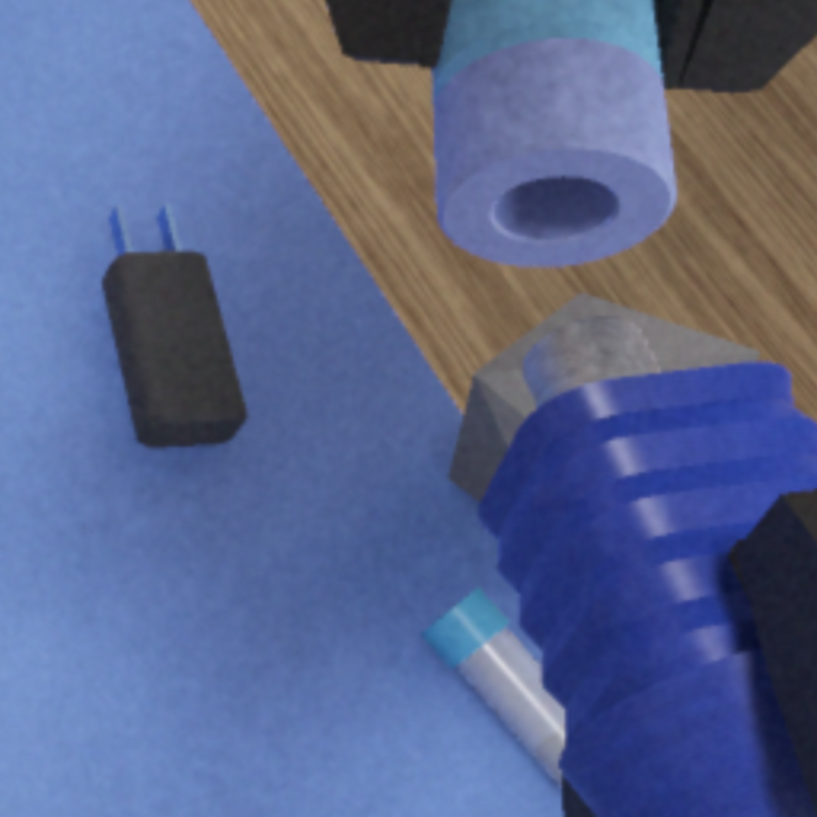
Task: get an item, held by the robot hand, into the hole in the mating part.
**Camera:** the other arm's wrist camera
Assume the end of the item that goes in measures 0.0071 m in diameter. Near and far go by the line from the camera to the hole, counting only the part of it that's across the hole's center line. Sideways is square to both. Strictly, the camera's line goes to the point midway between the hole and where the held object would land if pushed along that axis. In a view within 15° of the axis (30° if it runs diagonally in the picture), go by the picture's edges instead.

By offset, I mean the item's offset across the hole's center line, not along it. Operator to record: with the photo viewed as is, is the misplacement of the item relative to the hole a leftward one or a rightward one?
Rightward
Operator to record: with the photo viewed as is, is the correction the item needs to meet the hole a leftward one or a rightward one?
Leftward
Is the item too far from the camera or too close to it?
Too close to the camera, by 2.0 mm.
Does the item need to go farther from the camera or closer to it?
Farther from the camera, by 2.0 mm.
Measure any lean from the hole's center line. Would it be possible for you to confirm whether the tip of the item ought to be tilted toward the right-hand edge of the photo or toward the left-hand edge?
It ought to be tilted toward the right-hand edge.
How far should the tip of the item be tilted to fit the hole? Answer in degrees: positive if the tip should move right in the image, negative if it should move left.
+16°
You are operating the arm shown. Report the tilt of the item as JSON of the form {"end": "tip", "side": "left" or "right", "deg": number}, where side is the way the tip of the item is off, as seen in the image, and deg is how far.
{"end": "tip", "side": "left", "deg": 16}
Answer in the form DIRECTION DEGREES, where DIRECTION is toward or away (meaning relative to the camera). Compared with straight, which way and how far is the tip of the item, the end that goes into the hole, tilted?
away 3
